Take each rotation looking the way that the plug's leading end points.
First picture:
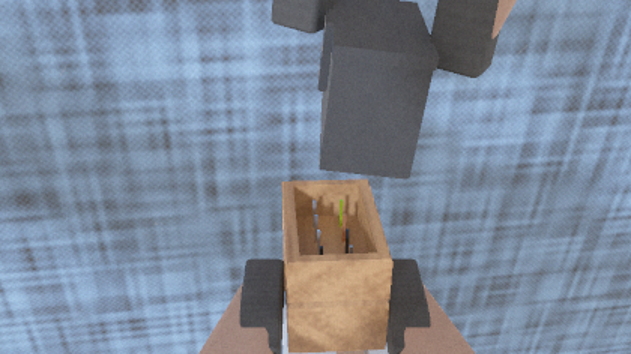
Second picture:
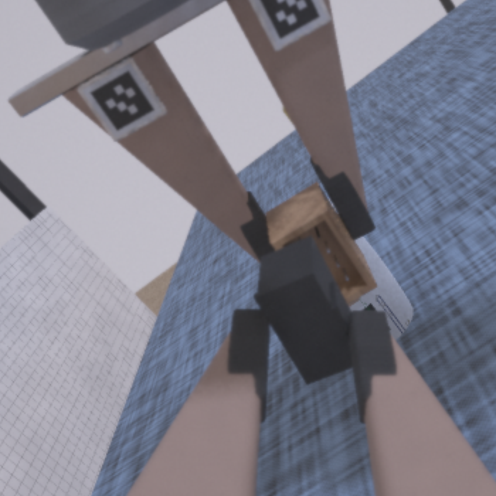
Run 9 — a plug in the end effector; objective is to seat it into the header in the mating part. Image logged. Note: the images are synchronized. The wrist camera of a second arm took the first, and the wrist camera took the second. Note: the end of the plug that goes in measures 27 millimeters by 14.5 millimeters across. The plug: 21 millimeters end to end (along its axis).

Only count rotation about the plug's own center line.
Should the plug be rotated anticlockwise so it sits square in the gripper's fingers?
no
